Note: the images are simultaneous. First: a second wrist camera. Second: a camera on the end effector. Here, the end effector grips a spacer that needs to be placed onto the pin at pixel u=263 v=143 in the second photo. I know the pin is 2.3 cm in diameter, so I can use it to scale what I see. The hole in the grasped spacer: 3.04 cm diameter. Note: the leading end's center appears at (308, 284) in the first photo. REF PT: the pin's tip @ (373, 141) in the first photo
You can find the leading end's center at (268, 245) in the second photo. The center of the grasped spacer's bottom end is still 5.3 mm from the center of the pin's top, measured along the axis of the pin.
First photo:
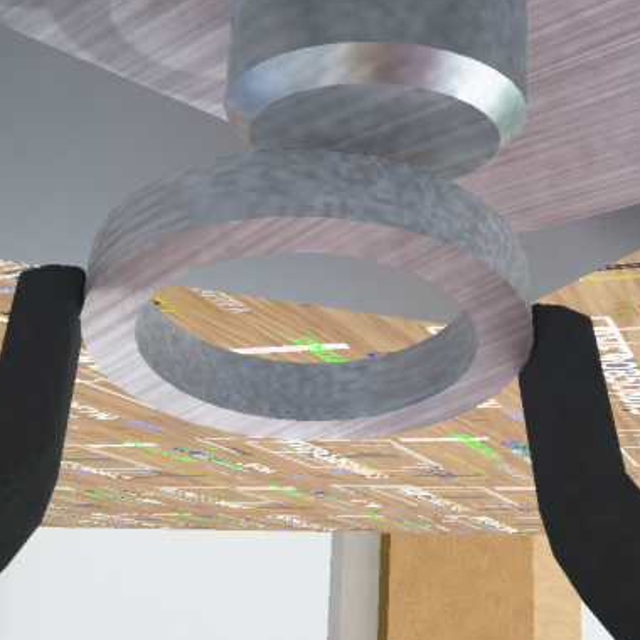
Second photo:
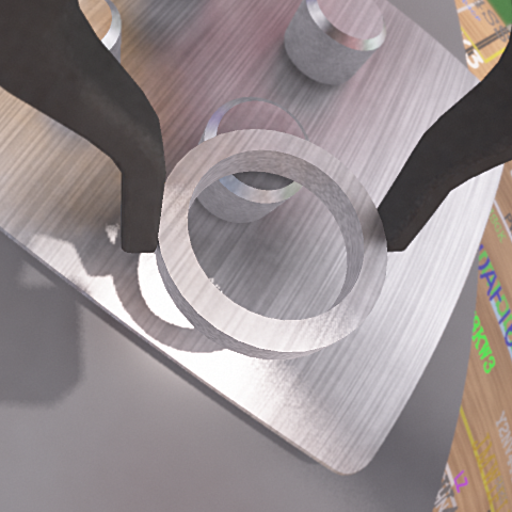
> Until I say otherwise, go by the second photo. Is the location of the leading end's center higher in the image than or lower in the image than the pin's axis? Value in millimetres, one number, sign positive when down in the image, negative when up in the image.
20.8

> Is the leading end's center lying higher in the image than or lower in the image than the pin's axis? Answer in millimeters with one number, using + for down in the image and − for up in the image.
20.8

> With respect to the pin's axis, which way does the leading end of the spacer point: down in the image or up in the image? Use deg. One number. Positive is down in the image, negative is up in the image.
15

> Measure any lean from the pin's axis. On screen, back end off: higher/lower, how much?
Higher, 15°
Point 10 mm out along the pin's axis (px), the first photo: (368, 266)
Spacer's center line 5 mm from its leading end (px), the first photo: (306, 331)
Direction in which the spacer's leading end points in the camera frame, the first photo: [0.03, -0.85, 0.53]
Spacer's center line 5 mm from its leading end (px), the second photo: (277, 232)
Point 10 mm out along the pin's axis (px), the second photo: (280, 122)
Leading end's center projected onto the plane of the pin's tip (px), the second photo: (259, 249)
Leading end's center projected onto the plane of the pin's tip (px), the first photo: (311, 230)
